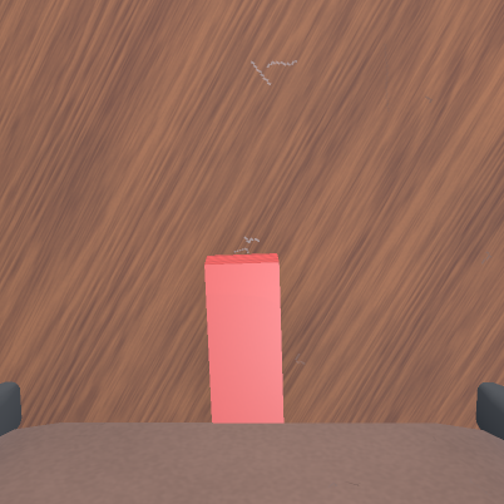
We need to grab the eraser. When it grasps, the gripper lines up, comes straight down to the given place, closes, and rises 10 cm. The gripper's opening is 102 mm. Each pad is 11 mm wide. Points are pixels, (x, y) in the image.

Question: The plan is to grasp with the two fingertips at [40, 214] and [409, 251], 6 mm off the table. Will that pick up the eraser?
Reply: No.
